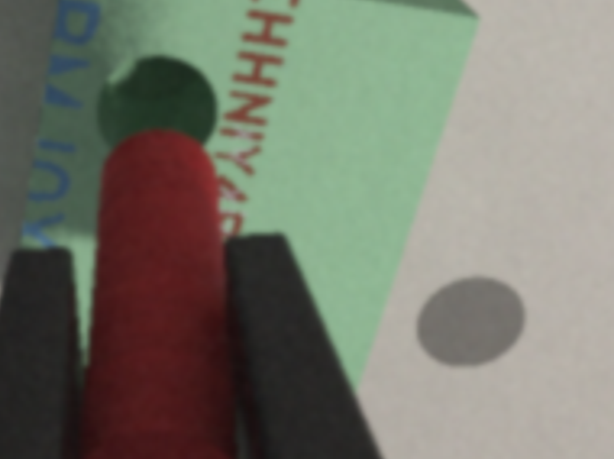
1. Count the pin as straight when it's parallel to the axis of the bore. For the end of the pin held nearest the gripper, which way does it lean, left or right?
left

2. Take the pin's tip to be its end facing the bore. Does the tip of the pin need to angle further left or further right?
Further left

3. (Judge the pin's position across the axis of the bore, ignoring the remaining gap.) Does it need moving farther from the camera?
No.

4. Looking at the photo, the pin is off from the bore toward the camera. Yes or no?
No

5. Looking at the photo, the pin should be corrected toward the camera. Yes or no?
Yes

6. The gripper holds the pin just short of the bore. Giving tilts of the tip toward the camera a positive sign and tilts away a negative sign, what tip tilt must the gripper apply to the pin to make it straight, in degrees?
-6°

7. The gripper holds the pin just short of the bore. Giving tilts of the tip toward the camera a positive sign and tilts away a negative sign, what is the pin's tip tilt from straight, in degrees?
+6°

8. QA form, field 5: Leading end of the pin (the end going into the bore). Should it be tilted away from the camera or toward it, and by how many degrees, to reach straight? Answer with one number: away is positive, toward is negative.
6°
